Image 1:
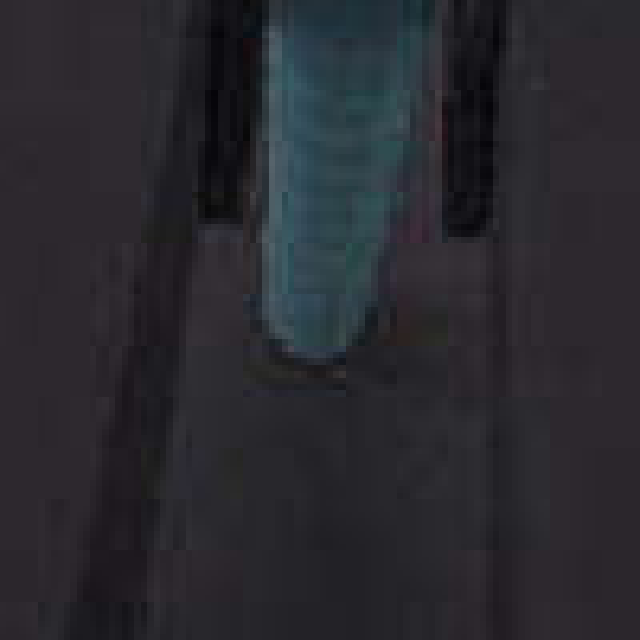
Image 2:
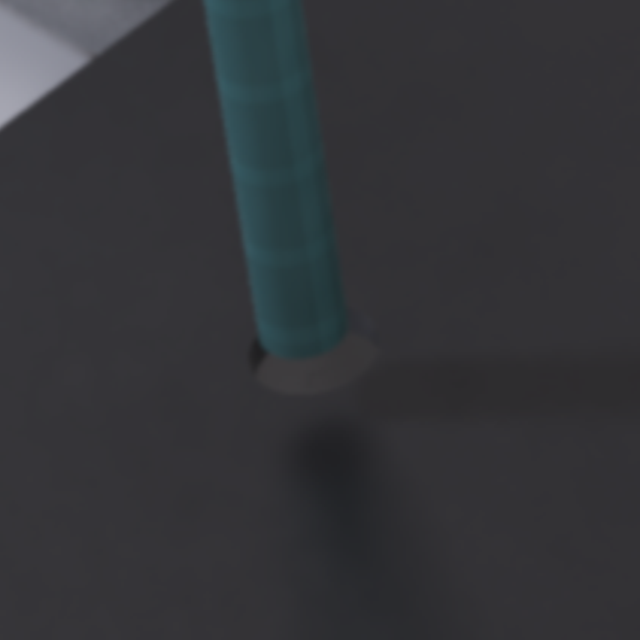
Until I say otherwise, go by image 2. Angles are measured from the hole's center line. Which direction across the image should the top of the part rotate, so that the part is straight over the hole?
Left
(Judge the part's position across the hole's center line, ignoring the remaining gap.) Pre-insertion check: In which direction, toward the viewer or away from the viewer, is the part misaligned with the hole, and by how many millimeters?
Toward the viewer, 6.1 mm
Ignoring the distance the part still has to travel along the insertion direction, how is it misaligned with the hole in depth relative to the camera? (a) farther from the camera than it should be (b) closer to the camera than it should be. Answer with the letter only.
b
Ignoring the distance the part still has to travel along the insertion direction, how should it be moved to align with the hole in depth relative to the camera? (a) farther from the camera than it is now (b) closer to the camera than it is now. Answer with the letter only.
a
